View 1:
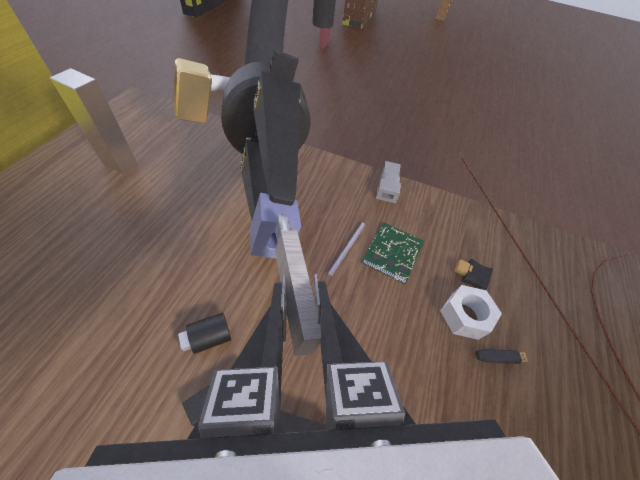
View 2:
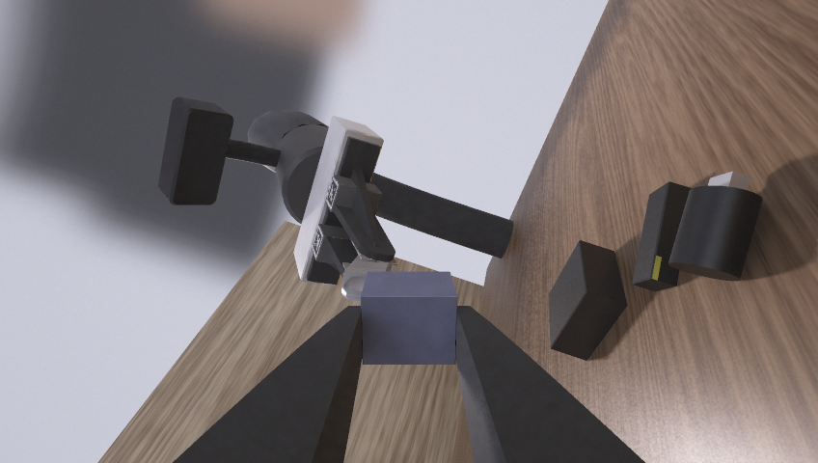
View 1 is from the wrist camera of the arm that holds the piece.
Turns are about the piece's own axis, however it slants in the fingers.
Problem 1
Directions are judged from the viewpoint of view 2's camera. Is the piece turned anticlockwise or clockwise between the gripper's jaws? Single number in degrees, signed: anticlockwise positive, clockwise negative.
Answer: +15

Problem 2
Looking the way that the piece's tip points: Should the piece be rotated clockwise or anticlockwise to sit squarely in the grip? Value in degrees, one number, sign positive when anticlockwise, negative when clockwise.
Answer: +15
